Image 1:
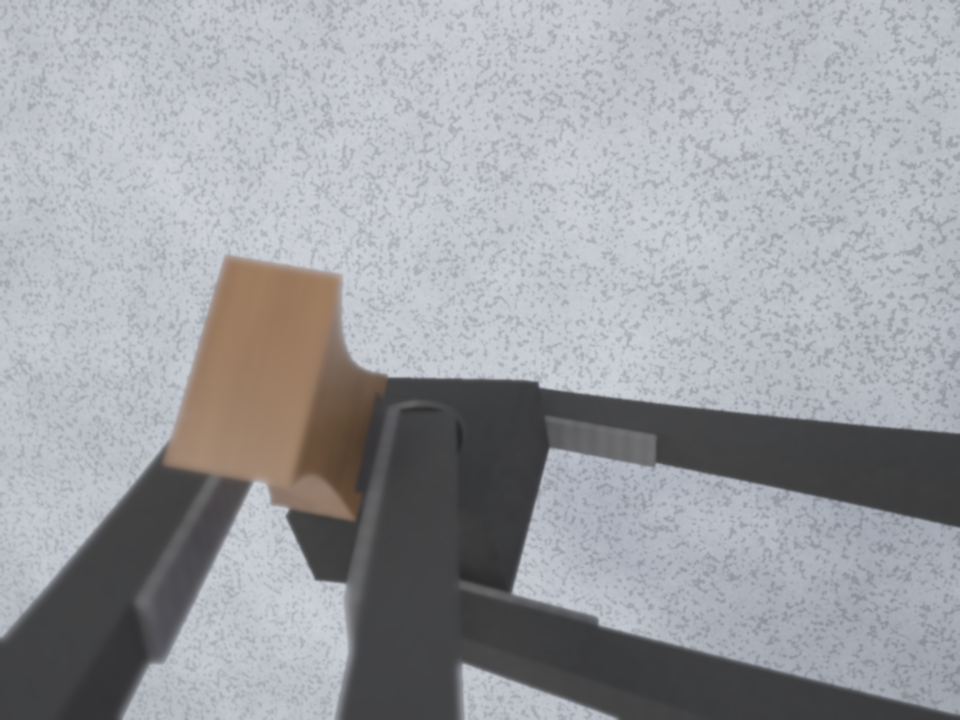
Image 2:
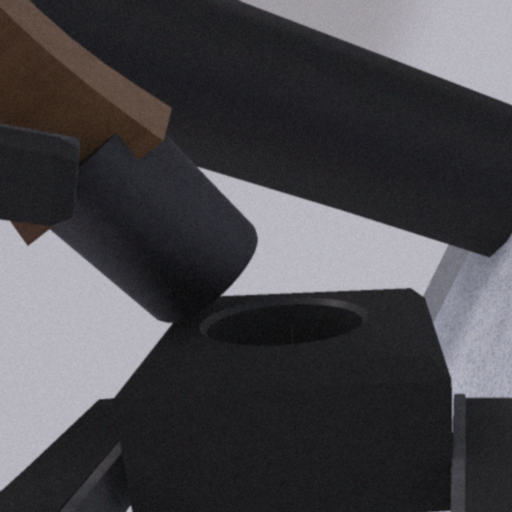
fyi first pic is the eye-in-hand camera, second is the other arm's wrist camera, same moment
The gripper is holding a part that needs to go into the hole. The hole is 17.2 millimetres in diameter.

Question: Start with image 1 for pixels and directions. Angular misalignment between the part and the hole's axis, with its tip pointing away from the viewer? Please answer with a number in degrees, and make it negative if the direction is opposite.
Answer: 39

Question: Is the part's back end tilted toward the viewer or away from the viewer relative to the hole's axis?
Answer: Toward

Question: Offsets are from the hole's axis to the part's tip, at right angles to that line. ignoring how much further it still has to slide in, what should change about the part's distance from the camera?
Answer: make it farther

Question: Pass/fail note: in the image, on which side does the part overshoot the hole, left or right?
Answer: Left

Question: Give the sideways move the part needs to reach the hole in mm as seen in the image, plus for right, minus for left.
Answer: +8 mm
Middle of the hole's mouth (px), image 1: (404, 441)
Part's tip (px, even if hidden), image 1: (351, 458)
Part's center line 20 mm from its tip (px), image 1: (322, 430)
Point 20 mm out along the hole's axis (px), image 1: (369, 329)
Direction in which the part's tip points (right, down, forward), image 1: [0.01, 0.28, 0.96]
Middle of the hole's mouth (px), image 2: (285, 319)
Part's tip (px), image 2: (209, 275)
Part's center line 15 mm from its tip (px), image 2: (103, 175)
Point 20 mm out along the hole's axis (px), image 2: (269, 134)
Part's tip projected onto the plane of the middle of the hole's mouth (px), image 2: (213, 313)
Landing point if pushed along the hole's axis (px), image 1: (360, 481)

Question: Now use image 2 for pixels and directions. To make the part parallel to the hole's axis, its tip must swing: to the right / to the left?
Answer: Left

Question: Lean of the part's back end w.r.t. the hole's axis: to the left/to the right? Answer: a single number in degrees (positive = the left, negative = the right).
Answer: 37
